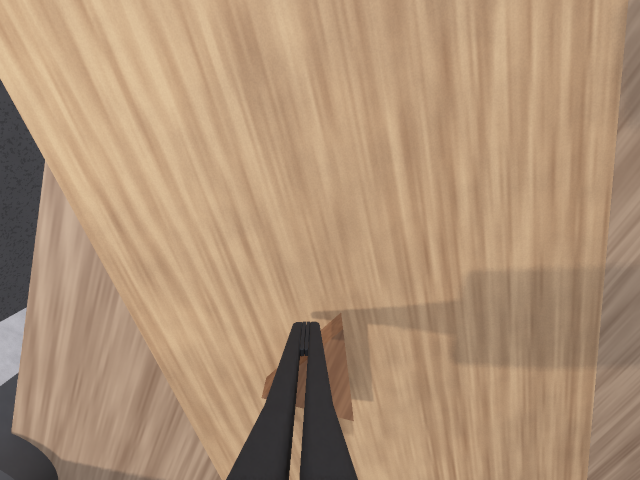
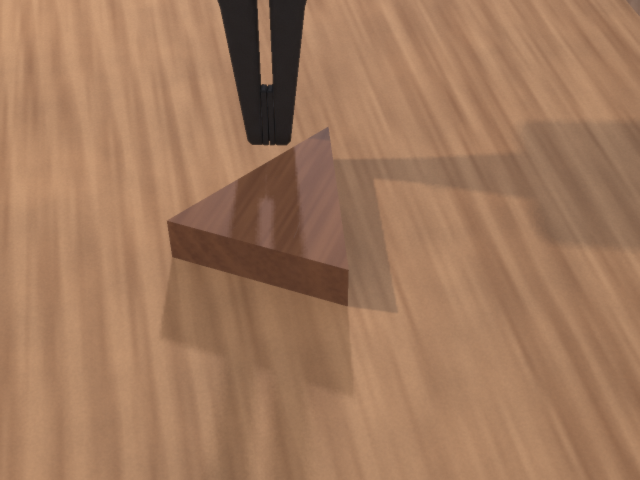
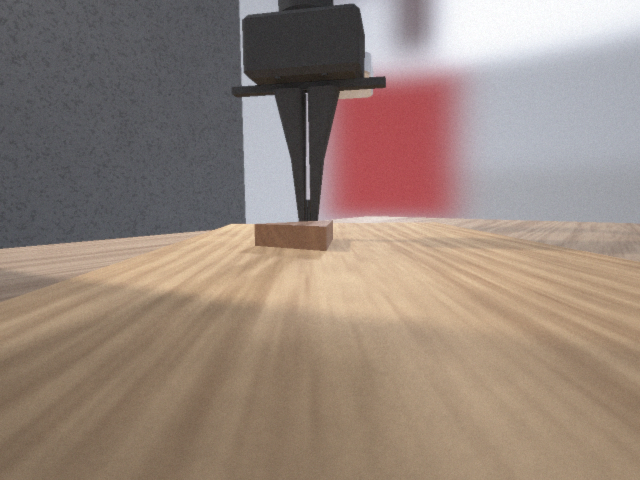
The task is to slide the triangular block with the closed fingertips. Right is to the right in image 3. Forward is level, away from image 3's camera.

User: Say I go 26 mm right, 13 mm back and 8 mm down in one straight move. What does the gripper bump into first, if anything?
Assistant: The triangular block
